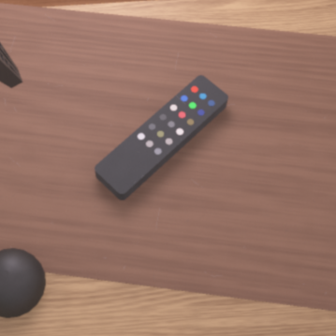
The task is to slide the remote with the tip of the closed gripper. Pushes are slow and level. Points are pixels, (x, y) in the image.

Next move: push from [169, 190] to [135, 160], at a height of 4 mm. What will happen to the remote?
It slides, and turns clockwise by about 20° (seen from above).
